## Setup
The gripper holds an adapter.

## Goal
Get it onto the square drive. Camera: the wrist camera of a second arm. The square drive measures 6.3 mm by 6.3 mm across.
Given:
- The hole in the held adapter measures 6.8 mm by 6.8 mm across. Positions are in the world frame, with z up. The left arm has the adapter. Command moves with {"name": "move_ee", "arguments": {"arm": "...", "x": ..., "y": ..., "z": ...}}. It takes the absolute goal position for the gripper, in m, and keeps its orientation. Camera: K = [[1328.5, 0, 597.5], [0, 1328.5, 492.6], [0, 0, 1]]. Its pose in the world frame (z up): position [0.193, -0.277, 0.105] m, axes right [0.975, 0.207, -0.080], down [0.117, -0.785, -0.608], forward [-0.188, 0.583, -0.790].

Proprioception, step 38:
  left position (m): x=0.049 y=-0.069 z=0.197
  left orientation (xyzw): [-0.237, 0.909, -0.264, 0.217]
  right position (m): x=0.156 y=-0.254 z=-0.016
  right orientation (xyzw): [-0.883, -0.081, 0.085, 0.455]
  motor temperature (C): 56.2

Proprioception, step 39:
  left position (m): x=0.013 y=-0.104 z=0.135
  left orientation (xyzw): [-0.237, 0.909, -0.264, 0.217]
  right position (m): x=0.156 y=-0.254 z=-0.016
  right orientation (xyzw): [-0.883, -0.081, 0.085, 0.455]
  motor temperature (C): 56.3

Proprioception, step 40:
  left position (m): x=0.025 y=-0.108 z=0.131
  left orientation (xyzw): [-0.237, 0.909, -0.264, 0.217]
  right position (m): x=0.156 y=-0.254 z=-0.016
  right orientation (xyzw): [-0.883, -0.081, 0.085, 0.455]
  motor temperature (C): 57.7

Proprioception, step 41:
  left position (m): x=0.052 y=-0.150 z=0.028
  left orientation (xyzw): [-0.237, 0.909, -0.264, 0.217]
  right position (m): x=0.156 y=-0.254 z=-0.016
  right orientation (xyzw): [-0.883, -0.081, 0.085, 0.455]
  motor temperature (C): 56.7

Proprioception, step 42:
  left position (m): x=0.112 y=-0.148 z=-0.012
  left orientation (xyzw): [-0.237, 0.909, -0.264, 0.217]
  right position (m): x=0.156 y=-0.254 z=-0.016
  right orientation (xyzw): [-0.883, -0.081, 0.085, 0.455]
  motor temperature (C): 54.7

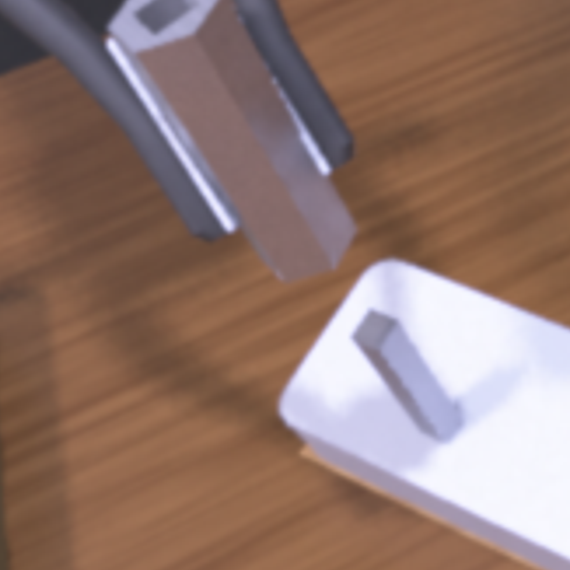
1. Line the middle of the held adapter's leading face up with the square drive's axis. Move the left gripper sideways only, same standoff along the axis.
{"name": "move_ee", "arguments": {"arm": "left", "x": 0.110, "y": -0.145, "z": -0.012}}
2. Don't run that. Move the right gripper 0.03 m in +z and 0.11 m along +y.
{"name": "move_ee", "arguments": {"arm": "right", "x": 0.156, "y": -0.144, "z": 0.014}}
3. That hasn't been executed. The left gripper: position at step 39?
x=0.013 y=-0.104 z=0.135
